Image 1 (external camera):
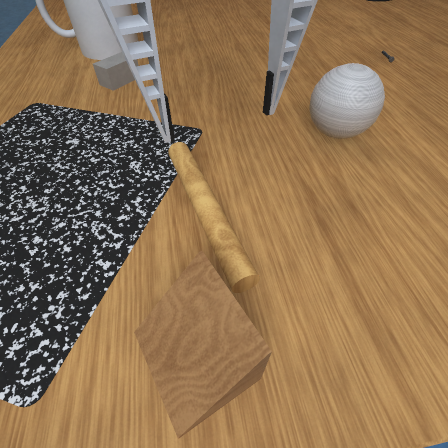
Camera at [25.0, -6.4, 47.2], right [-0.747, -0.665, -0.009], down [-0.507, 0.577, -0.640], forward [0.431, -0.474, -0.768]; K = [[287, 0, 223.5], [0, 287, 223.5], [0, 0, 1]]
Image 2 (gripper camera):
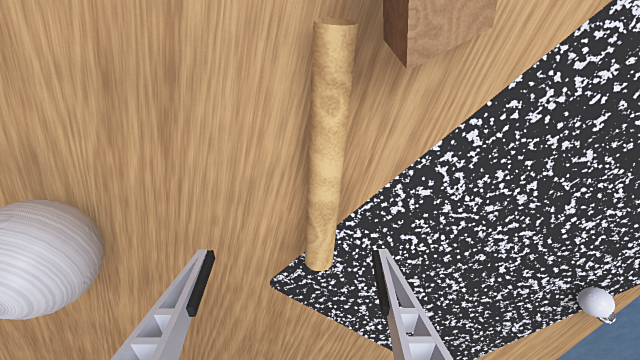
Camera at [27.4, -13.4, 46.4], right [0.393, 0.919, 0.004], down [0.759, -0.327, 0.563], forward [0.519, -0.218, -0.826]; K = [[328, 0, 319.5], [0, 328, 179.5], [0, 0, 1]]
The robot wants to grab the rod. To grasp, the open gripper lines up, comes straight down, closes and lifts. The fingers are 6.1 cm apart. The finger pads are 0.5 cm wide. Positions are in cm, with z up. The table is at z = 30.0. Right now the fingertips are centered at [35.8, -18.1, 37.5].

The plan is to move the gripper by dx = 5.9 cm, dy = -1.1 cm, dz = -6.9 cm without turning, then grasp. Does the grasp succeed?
Yes
